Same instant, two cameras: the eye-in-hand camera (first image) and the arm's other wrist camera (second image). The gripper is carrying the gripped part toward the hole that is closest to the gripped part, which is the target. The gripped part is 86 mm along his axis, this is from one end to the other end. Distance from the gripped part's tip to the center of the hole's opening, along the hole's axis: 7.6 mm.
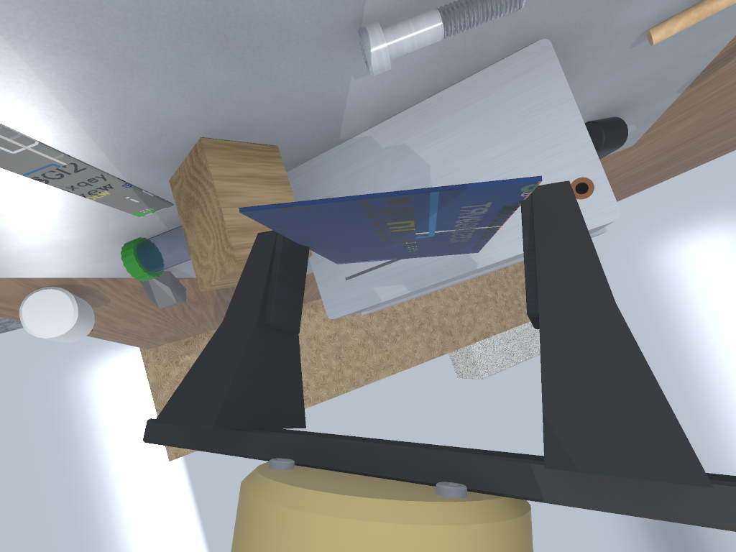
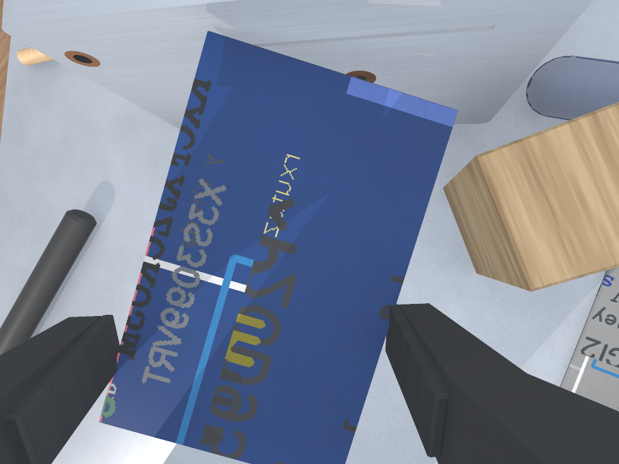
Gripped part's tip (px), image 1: (406,257)
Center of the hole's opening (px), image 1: (402,257)
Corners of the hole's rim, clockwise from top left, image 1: (347,277), (464,232), (465,234), (348,279)
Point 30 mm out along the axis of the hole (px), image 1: (377,254)
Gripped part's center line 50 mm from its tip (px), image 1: (397,233)
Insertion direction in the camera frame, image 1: [0.37, -0.01, 0.93]
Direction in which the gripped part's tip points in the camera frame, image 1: [0.14, 0.08, 0.99]
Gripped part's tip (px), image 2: (334,71)
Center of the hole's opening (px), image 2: (352,38)
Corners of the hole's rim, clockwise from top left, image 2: (236,45), (488,26), (486,29), (238,48)
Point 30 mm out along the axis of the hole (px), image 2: (345,180)
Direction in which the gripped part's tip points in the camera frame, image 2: [0.29, -0.96, -0.05]
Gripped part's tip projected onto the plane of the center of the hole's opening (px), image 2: (336,34)
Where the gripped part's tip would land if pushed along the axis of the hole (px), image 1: (411,258)
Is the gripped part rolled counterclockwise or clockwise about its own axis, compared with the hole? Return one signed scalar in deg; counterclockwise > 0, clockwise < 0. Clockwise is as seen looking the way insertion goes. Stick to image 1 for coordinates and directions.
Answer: -15
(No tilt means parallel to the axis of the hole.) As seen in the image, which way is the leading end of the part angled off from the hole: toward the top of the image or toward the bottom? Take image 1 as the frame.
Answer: bottom
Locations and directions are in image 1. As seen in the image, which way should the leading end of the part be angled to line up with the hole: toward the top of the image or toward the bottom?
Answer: top
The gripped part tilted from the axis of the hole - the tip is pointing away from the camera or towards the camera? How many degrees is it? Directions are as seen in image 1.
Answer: Away, 12°
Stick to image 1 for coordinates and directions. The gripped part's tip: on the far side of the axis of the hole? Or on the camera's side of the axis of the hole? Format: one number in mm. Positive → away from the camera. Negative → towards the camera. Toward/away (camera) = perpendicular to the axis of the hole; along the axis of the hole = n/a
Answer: -3.6
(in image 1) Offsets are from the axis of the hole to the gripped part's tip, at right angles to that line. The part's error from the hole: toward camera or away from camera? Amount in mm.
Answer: Toward camera, 3.6 mm.
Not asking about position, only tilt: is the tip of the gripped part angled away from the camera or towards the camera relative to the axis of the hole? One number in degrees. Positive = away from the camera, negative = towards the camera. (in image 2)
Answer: -3
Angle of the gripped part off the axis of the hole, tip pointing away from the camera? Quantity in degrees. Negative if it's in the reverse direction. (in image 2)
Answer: -3
